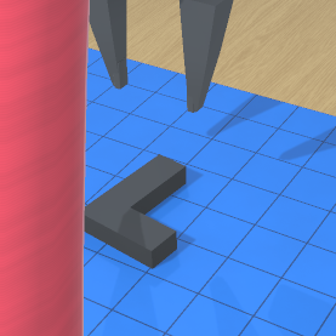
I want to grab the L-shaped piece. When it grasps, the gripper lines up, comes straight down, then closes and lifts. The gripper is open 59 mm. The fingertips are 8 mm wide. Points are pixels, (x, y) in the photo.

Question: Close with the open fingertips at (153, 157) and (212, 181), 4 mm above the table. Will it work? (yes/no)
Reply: no
